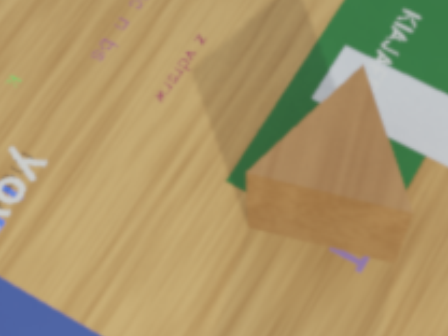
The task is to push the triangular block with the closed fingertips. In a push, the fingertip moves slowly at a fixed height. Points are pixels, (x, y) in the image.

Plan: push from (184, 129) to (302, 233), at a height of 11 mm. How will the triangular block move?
It slides, and turns counterclockwise by about 55° (seen from above).
